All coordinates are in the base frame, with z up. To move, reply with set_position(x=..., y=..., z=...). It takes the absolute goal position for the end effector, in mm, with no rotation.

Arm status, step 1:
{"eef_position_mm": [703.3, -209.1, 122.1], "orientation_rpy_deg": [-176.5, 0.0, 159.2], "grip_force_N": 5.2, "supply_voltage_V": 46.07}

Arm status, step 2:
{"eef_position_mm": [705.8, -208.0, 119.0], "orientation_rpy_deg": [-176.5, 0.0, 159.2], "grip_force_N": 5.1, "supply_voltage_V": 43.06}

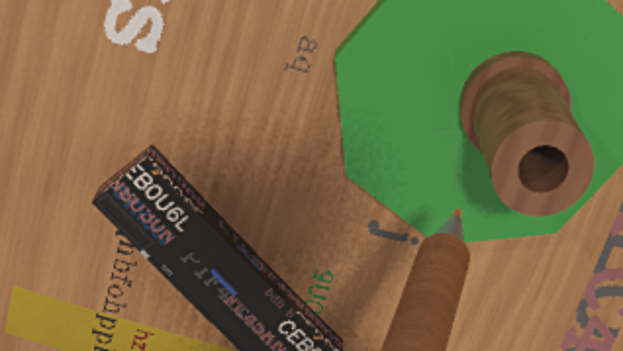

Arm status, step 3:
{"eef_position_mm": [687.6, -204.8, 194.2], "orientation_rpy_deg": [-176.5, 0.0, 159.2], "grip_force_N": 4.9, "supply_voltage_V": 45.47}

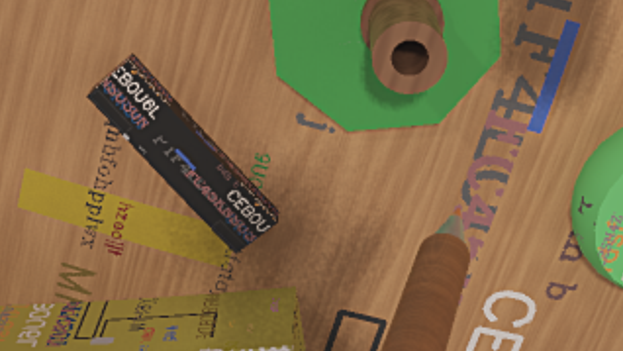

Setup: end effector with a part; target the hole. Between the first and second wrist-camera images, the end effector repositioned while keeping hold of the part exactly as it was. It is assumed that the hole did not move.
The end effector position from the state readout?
[687.6, -204.8, 194.2]

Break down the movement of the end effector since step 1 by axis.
[-15.7, 4.3, 72.1]

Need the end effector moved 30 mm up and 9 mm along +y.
set_position(x=687.6, y=-195.8, z=224.2)
